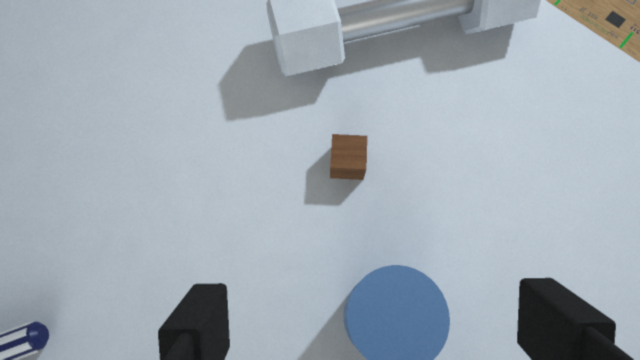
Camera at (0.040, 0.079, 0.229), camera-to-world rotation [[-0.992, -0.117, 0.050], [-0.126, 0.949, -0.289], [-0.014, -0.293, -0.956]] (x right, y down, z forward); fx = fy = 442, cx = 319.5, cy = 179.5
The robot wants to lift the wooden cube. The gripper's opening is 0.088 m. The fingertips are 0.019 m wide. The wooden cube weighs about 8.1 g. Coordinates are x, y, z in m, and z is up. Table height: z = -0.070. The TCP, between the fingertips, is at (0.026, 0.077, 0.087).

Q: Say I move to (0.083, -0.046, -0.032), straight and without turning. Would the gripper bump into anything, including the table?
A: No.

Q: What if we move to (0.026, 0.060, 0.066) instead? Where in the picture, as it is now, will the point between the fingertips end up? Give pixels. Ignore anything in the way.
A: (371, 265)
